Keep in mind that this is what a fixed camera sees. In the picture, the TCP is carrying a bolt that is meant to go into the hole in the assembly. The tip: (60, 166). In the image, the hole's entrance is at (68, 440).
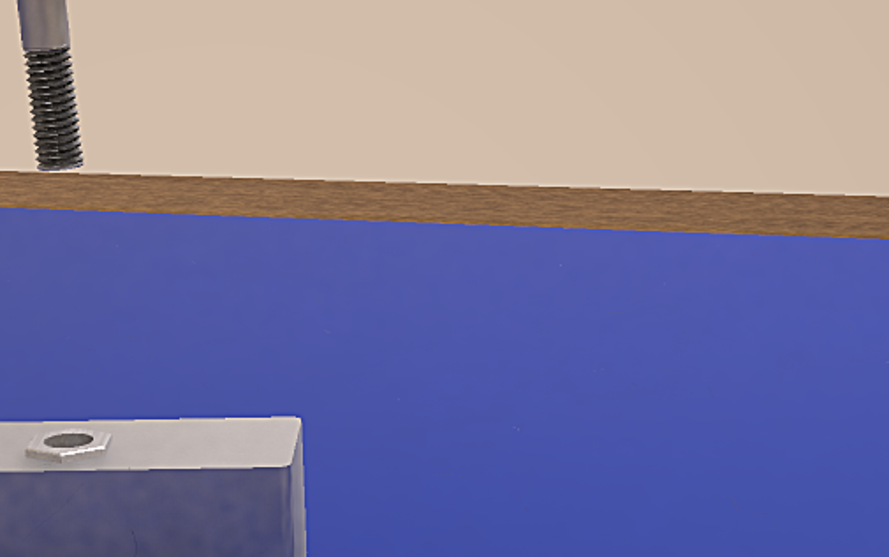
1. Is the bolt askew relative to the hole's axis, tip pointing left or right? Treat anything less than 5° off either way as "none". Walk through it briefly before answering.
Tip at (60, 166)
30 mm back along its center line: (46, 42)
If it were straight, that would be at (51, 42)
The difference has a component of 5.7 px left
At about 4.18 px/mm, that's 5.7 / 4.18 = 1.4 mm
Its top leans asin(1.4 / 30) = 3° that way, so its tip points right
Final answer: none

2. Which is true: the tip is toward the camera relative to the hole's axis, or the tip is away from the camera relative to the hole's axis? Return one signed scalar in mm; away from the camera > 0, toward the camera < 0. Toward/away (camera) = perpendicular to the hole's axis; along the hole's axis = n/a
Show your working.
Tip at (60, 166), hole at (68, 440)
Gap along the axis ≈ 69.9 mm
Pushed straight in, it lands at (80, 441)
Its miss has a component of 1.6 px toward the camera
Scale that way ≈ 1.13 px/mm
Offset = 1.6 / 1.13 = 1.4 mm
Final answer: -1.4

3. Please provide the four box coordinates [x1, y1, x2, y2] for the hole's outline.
[43, 433, 93, 448]

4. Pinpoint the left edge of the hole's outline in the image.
(43, 442)

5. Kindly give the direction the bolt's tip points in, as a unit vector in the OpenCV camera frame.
[0.09, 0.95, 0.30]

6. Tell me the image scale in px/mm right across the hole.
4.0

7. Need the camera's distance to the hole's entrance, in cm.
57.2 cm
